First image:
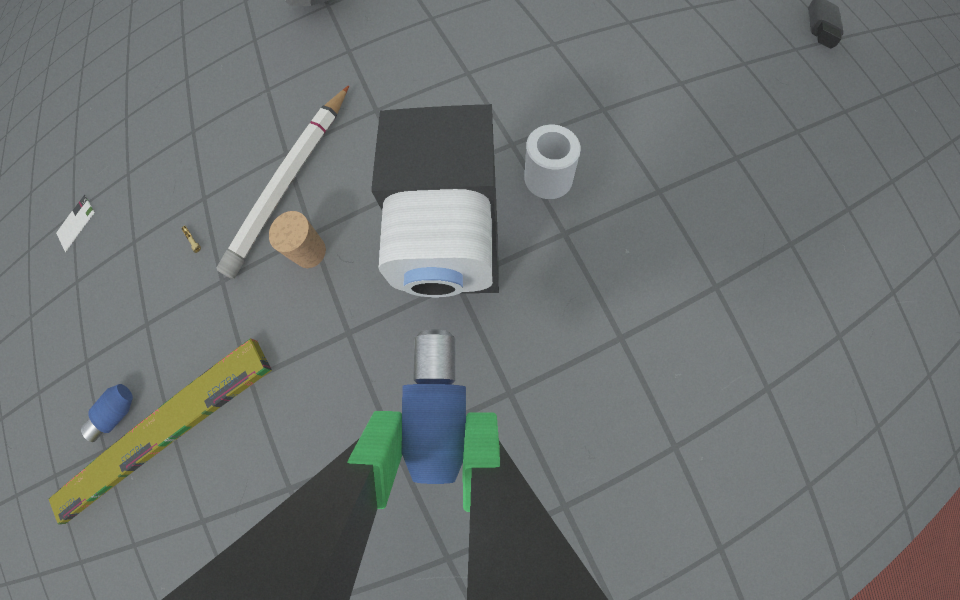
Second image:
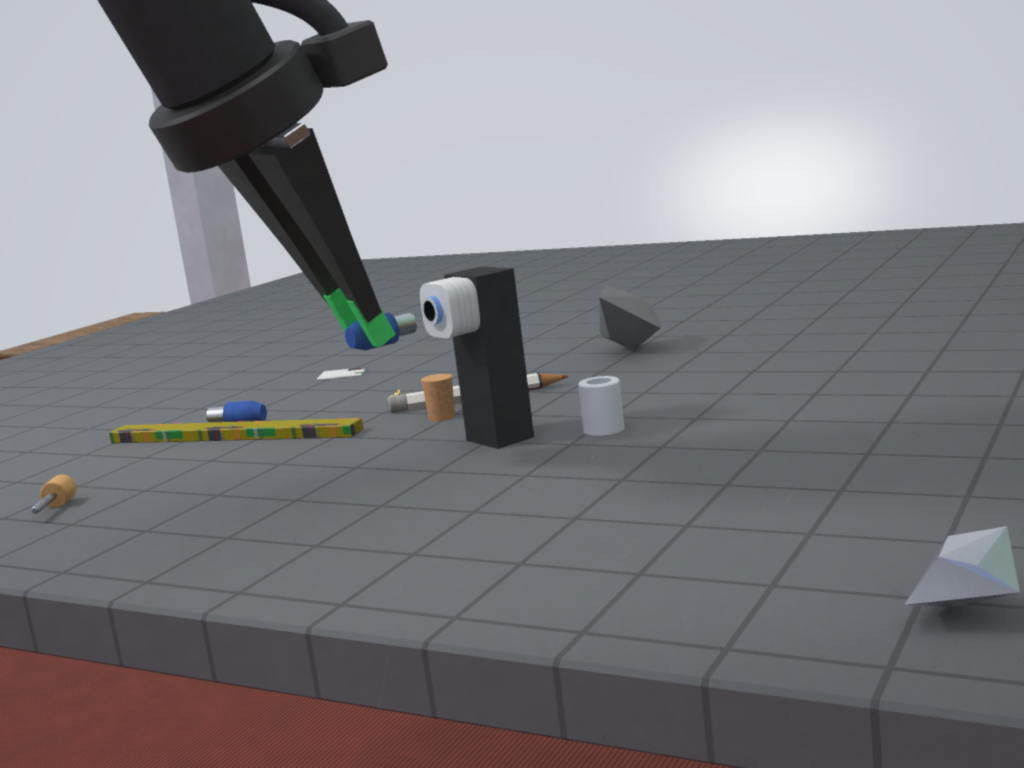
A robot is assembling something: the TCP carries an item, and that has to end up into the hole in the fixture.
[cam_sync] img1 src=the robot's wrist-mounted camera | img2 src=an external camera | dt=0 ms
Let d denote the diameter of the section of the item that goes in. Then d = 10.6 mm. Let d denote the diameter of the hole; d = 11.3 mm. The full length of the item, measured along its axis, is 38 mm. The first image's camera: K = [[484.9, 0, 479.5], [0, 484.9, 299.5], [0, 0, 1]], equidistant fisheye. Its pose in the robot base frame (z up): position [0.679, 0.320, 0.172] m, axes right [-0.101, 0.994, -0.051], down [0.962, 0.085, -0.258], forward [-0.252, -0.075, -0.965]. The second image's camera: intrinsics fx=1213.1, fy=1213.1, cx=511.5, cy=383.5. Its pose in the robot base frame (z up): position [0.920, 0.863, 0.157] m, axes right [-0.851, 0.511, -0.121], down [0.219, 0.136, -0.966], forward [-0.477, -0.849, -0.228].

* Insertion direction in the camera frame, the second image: [0.79, -0.23, 0.56]

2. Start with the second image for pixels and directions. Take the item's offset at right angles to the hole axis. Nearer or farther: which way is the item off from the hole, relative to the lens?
Farther
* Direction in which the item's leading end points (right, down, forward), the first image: [0.00, -0.97, 0.26]
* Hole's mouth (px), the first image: (433, 289)
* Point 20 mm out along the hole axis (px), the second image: (396, 318)
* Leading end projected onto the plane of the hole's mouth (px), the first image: (435, 293)
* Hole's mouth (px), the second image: (429, 310)
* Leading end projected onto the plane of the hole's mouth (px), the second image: (430, 318)

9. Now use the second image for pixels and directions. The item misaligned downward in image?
Yes
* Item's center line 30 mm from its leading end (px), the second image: (363, 334)
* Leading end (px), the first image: (435, 332)
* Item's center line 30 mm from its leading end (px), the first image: (434, 450)
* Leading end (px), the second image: (413, 322)
